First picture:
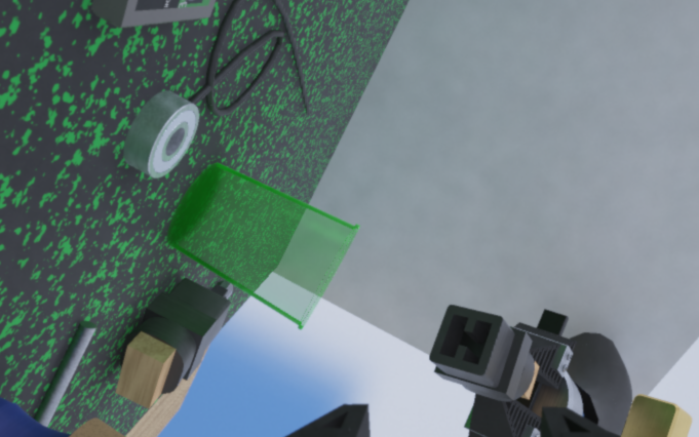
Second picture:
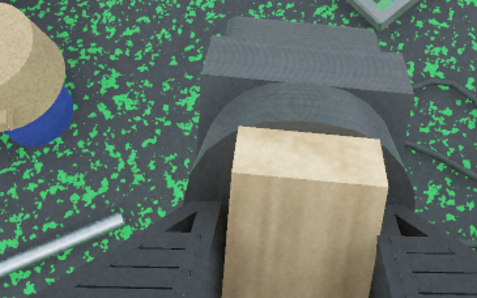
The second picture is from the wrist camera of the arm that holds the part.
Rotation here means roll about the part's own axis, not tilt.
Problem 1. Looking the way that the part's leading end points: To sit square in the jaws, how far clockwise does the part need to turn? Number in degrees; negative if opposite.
-5
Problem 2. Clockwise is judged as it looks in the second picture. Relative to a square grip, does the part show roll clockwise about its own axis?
Yes
